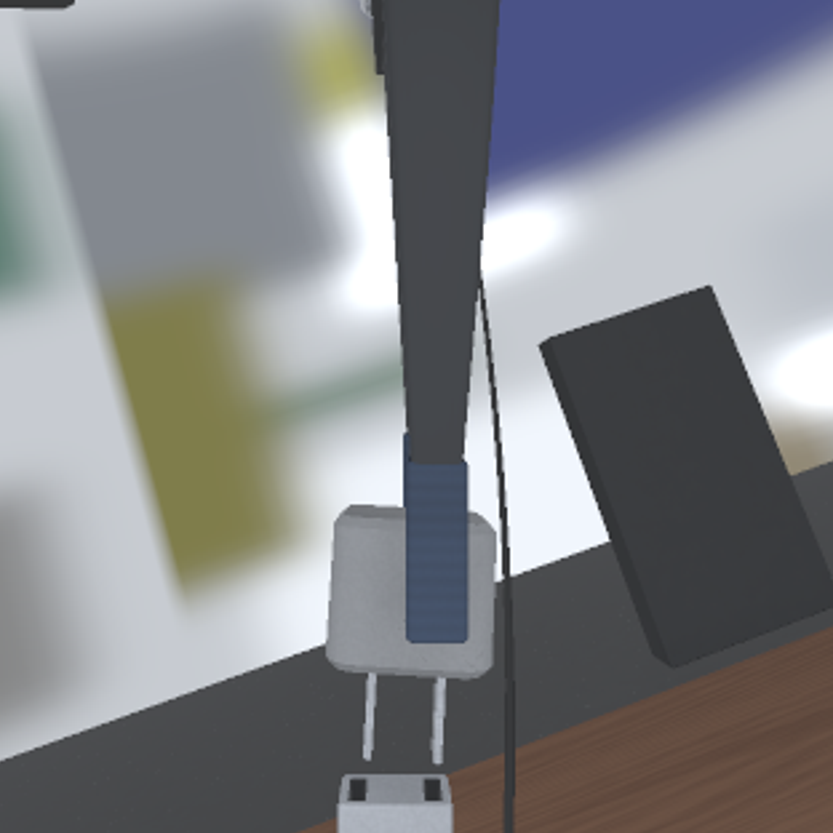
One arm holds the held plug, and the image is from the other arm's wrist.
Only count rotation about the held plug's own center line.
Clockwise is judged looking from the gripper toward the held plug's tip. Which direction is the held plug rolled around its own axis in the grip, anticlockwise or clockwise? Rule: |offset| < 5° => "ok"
ok

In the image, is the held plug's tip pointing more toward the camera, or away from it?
Away
